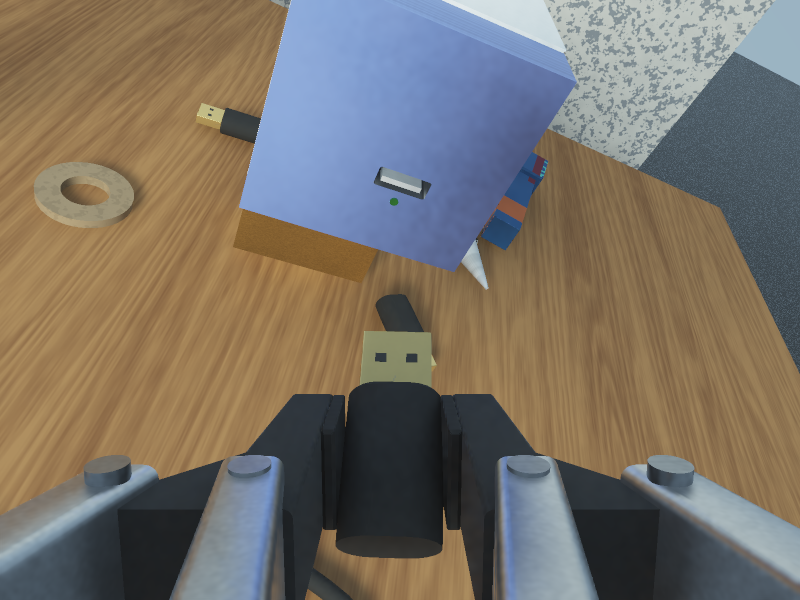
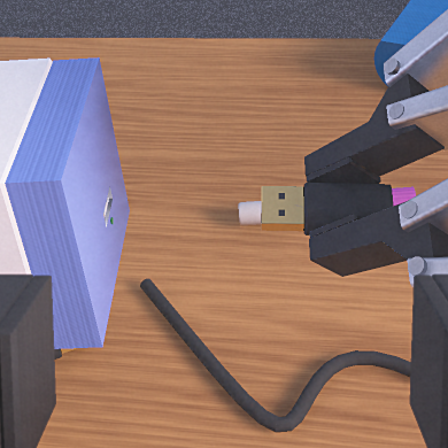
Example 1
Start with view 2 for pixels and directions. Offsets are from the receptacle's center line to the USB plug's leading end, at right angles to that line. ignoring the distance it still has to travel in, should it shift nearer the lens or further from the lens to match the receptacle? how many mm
nearer the lens, 2.4 mm
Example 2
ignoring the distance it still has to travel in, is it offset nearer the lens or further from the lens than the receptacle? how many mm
further from the lens, 2.4 mm
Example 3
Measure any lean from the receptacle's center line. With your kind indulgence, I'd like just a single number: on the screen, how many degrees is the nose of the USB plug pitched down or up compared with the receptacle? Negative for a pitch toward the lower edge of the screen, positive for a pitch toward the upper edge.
+3.8°
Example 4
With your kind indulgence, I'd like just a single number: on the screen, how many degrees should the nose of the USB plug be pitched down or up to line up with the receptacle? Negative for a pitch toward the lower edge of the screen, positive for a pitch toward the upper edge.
-3.8°
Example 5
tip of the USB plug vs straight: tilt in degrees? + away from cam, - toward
-3.2°
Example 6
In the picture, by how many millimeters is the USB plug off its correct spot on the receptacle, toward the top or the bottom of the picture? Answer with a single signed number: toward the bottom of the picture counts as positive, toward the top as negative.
+2.5 mm
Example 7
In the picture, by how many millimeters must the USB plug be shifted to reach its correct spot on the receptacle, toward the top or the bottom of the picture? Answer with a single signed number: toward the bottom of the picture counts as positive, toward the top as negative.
-2.5 mm
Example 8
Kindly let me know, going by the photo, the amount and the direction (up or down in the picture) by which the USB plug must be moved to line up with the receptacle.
Up, 2.5 mm
